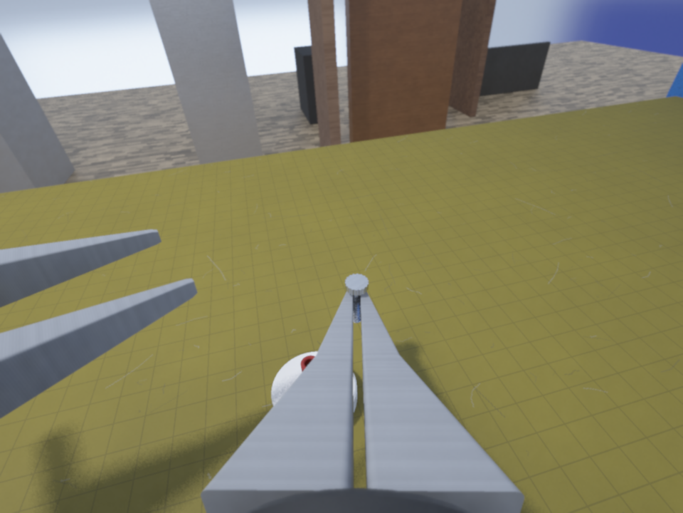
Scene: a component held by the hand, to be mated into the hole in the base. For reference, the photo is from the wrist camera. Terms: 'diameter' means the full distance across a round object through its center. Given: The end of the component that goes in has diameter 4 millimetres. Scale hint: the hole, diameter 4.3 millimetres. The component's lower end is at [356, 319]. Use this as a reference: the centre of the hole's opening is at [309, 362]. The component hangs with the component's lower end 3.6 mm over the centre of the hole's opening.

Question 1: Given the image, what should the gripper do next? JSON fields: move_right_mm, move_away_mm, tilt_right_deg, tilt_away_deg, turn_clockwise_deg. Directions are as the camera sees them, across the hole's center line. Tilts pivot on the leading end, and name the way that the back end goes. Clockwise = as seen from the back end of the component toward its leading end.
{"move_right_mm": -21.7, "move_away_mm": -17.1, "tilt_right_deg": -1, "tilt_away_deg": 2, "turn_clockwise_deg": 0}

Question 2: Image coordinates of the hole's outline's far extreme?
[309, 358]

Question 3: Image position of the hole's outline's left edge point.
[304, 363]

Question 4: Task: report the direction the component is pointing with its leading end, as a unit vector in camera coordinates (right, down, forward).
[0.03, 0.77, 0.64]

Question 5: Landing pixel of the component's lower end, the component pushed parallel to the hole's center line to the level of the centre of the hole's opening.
[356, 325]

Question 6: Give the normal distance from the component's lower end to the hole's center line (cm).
2.76
